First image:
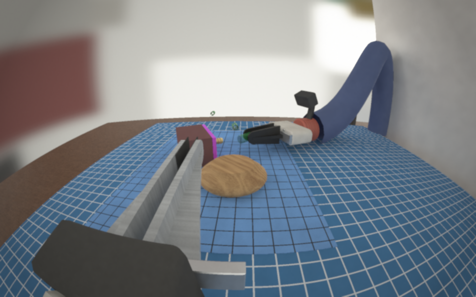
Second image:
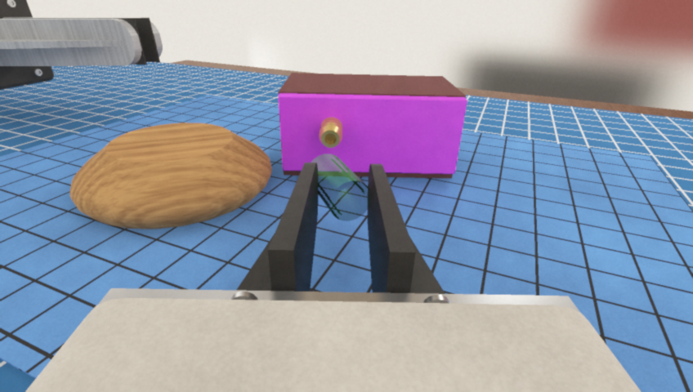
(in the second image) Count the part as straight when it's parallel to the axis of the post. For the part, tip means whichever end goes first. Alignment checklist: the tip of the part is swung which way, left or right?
left

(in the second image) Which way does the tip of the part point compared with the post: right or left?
Left

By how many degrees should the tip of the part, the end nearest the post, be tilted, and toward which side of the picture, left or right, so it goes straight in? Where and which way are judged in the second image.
21.1° to the right

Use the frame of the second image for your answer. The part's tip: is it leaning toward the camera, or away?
away

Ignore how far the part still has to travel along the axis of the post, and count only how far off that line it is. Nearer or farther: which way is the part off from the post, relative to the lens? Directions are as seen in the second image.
Farther

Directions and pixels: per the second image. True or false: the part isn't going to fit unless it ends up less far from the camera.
True
